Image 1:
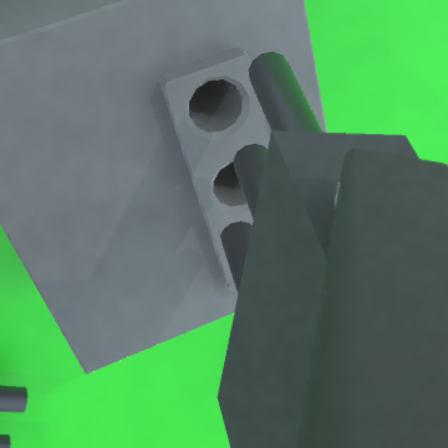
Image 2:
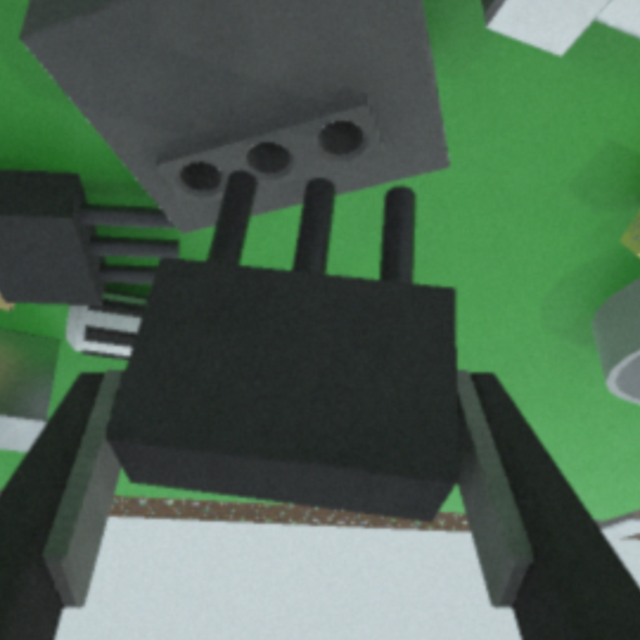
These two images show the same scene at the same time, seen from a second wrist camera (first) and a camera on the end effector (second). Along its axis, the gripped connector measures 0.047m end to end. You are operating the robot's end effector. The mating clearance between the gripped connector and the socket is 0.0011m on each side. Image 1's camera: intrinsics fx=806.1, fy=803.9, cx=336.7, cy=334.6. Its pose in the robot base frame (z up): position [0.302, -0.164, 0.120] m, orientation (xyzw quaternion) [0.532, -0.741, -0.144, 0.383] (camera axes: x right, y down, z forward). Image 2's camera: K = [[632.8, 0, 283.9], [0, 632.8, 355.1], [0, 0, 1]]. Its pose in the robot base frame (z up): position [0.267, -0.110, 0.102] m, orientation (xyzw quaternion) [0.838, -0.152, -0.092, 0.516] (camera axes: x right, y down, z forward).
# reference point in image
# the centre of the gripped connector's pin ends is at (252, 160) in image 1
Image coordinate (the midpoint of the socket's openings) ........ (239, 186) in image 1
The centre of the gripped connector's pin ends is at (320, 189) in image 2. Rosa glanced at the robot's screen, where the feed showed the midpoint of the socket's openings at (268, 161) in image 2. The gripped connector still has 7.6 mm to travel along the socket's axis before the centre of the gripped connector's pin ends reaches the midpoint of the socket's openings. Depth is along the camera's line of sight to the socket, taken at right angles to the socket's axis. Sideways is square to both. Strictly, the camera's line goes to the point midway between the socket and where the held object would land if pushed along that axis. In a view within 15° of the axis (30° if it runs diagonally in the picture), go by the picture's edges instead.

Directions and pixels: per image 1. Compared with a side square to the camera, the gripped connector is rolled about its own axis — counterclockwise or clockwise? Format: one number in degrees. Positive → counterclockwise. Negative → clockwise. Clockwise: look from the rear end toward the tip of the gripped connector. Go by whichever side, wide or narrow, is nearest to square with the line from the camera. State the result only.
-27

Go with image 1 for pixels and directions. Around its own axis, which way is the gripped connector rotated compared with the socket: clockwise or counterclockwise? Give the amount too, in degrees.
clockwise, 20°

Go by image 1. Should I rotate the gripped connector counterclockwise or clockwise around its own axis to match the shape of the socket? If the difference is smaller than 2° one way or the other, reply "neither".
counterclockwise

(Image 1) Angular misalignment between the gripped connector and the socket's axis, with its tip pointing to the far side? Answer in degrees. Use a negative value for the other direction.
-3

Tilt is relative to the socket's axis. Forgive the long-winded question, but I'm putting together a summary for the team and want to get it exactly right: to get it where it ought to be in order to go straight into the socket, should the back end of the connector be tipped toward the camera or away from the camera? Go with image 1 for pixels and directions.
Toward

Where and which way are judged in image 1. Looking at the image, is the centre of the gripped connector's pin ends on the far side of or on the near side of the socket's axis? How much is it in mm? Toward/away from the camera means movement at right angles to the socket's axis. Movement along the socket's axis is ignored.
near side, 8 mm

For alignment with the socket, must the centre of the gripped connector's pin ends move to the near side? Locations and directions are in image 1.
no

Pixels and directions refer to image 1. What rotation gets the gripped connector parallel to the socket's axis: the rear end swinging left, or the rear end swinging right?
right

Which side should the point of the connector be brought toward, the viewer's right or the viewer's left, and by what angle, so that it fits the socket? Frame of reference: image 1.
The viewer's left, 9°
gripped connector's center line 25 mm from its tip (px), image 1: (308, 303)
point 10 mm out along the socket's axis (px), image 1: (265, 225)
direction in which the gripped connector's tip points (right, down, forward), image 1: [-0.30, -0.73, 0.62]
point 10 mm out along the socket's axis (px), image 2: (267, 211)
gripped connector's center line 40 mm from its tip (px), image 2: (286, 426)
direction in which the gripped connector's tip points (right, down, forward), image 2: [0.13, -0.84, 0.53]
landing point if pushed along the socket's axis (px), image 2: (319, 152)
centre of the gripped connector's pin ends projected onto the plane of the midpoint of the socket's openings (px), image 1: (231, 132)
